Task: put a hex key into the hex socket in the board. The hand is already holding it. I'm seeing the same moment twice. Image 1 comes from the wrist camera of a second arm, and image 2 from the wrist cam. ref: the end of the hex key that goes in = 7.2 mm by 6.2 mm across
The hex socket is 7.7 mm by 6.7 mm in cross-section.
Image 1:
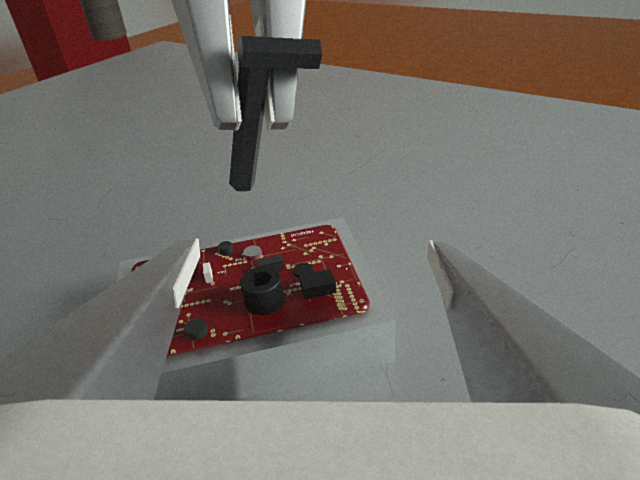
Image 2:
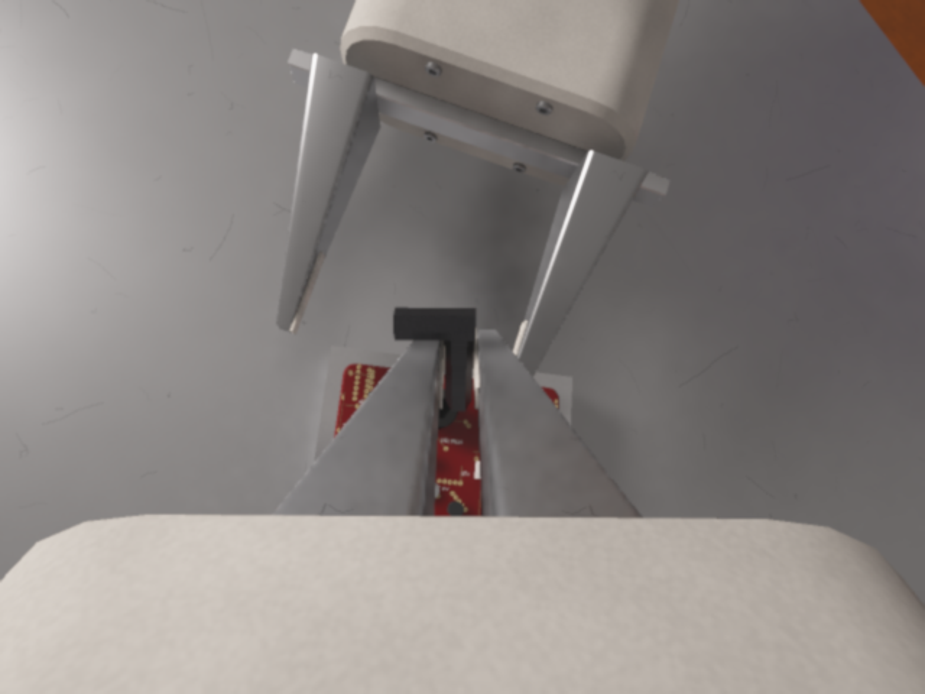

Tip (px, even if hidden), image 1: [241, 184]
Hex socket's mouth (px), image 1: [260, 278]
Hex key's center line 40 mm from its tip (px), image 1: [256, 52]
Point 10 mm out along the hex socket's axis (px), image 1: [255, 253]
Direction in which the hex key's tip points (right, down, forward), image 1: [-0.19, 0.63, 0.75]
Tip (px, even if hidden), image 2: [458, 401]
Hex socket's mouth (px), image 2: [439, 408]
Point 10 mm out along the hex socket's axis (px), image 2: [444, 404]
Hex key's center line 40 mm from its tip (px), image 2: [459, 324]
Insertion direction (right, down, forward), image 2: [-0.21, 0.23, 0.95]
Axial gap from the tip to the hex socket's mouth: 32.8 mm
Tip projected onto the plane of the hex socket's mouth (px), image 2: [438, 413]
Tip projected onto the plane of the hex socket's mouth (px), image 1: [259, 275]
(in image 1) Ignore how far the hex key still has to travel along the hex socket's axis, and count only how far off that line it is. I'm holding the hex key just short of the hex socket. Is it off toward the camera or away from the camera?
It's off away from the camera.
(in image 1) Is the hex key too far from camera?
Yes
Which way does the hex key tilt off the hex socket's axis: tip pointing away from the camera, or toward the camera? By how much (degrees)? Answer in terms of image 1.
Away, 17°
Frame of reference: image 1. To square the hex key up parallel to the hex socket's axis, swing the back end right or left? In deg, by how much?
Left, 13°
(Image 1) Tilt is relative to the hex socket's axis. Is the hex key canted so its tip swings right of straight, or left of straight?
Left
